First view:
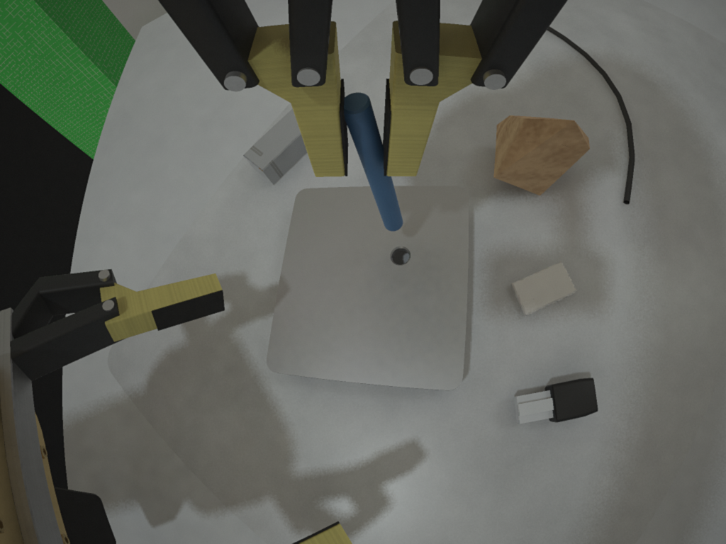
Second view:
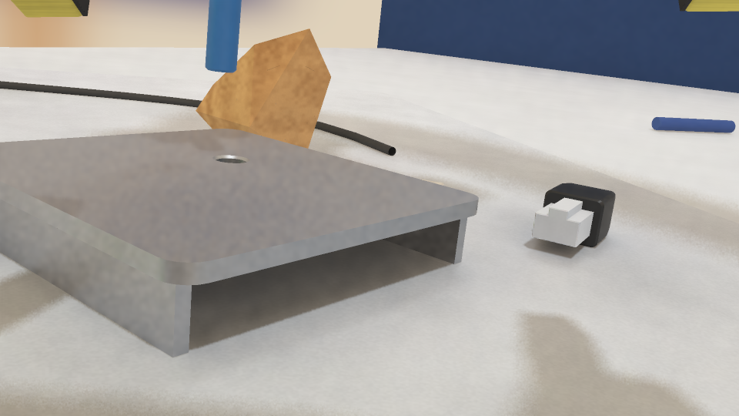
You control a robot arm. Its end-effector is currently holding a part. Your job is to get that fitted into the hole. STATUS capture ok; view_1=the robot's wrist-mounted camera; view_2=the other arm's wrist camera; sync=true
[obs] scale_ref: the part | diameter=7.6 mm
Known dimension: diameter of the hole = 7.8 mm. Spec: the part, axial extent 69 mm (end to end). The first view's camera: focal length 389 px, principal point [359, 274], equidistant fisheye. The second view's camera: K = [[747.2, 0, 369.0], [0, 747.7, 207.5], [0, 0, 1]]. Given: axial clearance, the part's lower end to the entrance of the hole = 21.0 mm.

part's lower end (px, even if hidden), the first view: [393, 223]
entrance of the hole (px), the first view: [400, 255]
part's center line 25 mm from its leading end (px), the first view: [383, 191]
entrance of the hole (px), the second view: [231, 159]
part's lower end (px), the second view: [220, 70]
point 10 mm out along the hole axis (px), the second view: [233, 119]
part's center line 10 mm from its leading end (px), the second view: [223, 29]
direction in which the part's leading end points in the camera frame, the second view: [-0.12, 0.96, 0.25]
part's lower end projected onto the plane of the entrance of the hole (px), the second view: [216, 154]
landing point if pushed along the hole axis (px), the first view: [400, 244]
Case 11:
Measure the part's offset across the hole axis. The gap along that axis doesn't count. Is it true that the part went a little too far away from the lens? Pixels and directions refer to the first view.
Yes
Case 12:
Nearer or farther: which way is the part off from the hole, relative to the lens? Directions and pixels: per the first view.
Farther
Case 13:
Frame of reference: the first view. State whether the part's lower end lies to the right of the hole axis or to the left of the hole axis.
right
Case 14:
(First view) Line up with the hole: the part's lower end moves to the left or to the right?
left
